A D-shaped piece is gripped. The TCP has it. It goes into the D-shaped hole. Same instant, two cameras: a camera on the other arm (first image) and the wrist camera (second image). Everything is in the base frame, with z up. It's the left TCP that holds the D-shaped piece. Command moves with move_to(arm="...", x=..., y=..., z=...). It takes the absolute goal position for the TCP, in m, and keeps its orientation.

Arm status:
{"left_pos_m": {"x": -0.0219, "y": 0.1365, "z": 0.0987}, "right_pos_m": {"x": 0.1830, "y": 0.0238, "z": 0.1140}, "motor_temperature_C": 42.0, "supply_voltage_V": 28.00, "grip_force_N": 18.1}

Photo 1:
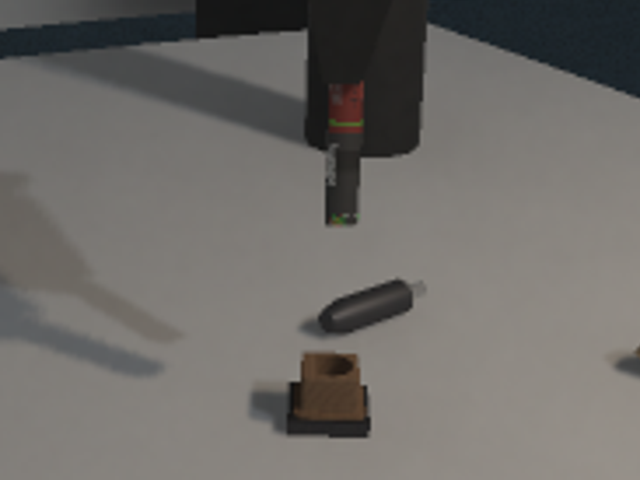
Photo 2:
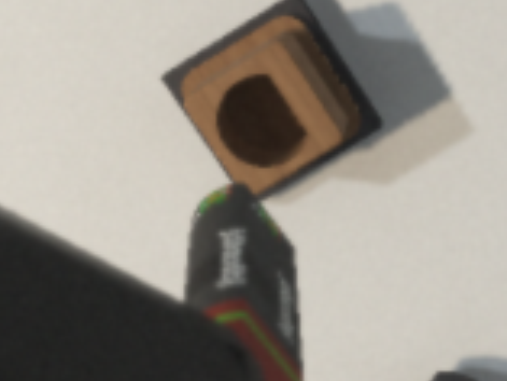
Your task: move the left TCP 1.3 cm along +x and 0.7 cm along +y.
move_to(arm="left", x=-0.0089, y=0.1435, z=0.0987)
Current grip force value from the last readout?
18.1 N
